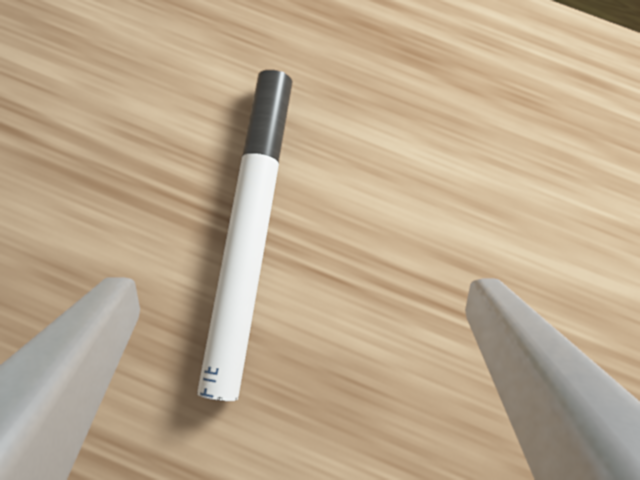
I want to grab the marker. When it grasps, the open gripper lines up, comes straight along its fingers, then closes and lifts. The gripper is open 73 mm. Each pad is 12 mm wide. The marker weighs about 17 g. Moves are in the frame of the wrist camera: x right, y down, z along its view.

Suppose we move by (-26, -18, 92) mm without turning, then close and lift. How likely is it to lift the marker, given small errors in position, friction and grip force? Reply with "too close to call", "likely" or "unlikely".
too close to call

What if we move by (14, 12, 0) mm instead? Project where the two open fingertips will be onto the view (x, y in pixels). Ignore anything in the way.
(202, 349) and (530, 349)

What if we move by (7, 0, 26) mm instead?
(197, 285) and (462, 286)

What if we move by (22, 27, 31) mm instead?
(254, 380) and (510, 379)

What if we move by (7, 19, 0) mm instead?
(170, 383) and (499, 382)
